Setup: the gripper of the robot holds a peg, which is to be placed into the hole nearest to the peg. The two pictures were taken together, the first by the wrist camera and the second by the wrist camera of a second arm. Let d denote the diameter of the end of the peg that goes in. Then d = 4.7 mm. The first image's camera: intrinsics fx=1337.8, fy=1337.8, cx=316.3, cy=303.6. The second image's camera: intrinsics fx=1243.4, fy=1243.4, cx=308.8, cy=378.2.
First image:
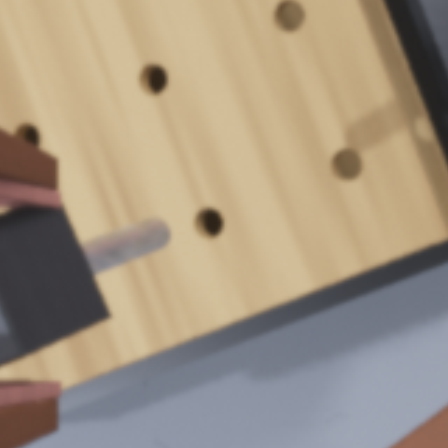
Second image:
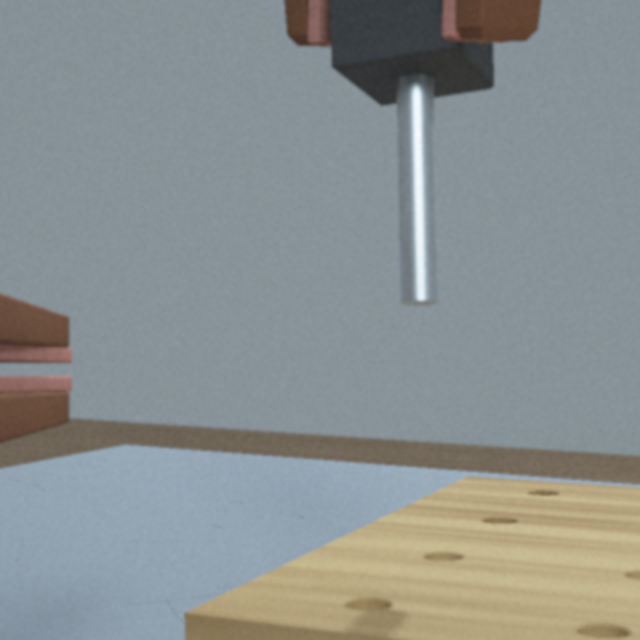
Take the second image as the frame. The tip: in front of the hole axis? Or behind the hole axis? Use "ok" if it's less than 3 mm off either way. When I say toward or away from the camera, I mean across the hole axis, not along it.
In front
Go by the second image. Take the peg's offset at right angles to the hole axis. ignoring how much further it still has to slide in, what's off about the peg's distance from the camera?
it's too close
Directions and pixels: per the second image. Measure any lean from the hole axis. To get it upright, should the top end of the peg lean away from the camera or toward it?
toward
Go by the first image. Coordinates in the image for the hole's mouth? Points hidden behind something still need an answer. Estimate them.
(209, 223)
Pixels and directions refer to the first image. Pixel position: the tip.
(156, 233)
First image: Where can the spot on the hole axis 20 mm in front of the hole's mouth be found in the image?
(160, 229)
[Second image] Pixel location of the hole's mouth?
(442, 556)
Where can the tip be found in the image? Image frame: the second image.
(419, 302)
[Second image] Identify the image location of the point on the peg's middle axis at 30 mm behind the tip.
(414, 68)
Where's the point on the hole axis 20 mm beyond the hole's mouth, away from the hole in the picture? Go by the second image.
(443, 401)
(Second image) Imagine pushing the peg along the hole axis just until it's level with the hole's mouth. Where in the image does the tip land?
(419, 562)
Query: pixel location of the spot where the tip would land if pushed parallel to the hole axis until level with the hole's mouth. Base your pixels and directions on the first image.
(236, 222)
